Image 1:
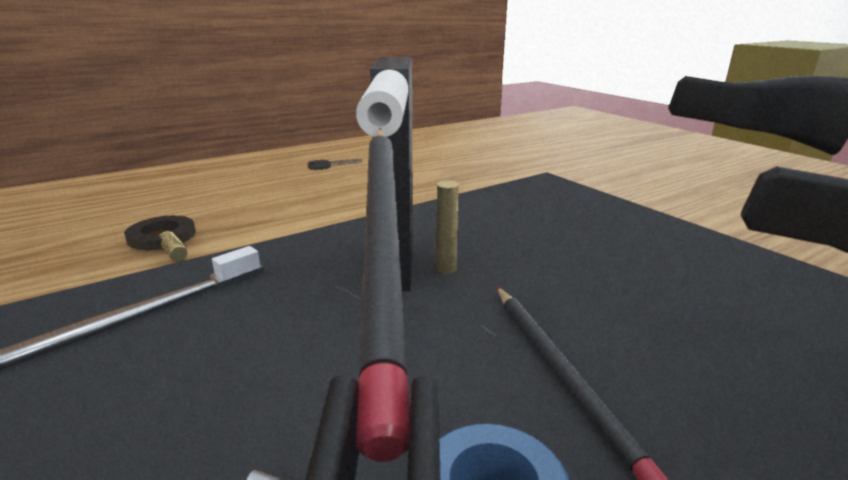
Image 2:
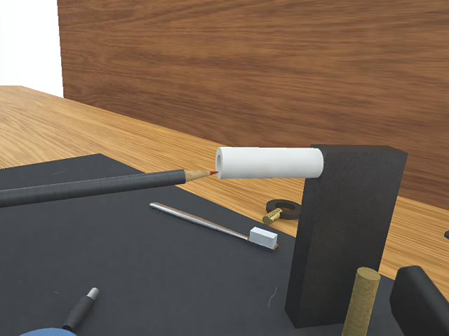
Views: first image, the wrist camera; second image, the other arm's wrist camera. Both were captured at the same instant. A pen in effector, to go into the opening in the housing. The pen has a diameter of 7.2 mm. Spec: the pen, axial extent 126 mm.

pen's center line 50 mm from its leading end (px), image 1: (380, 192)
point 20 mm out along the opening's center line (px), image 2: (178, 162)
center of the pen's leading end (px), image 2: (217, 172)
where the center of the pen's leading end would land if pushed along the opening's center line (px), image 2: (218, 172)
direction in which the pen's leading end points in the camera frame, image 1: [-0.08, -0.51, 0.86]
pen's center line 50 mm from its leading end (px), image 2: (112, 185)
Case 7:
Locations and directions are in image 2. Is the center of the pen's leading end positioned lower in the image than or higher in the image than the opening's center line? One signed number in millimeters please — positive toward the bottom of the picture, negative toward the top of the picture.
4.5
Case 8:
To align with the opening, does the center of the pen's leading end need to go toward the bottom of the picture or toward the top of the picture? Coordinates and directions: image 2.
up
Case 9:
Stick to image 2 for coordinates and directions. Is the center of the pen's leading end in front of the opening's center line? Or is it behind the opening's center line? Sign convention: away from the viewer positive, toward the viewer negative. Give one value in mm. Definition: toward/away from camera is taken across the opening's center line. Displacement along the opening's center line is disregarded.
1.3
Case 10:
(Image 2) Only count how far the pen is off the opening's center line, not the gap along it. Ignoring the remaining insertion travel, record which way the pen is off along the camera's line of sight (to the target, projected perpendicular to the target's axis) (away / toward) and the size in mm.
Away, 1.3 mm
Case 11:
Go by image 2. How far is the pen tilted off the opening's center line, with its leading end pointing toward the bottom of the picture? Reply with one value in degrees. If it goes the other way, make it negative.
-7
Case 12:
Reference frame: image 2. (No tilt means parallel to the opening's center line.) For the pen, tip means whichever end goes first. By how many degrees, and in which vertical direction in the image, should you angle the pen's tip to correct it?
7° down
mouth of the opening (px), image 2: (218, 162)
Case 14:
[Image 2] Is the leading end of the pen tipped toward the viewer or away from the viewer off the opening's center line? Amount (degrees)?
away, 3 degrees
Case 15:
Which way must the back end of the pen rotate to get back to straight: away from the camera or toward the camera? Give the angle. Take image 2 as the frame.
Away from the camera, 3°
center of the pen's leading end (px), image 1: (380, 128)
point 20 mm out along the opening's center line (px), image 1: (373, 128)
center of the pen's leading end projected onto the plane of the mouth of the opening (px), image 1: (380, 128)
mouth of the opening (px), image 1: (379, 114)
